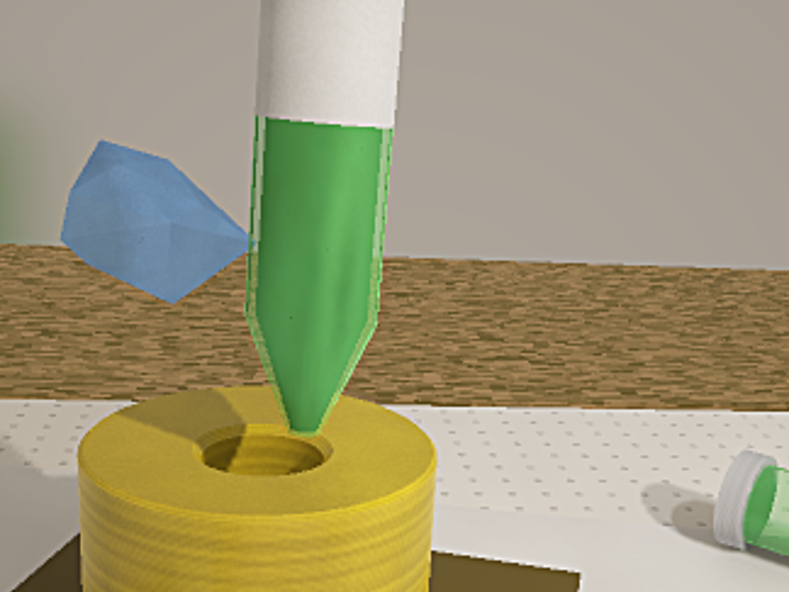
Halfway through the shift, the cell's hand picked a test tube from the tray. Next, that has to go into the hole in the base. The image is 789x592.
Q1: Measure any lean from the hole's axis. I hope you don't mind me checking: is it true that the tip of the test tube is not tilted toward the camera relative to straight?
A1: No

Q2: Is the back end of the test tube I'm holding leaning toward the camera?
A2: No.

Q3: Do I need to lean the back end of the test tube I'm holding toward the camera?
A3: Yes.

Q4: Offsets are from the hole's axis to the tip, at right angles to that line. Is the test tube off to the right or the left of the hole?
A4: It's off to the right.

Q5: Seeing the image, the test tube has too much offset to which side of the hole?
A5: The right

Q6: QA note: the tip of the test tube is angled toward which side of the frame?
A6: Left

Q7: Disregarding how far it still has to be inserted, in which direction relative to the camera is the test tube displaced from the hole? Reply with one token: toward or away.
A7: toward

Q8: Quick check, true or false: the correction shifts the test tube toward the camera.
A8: False
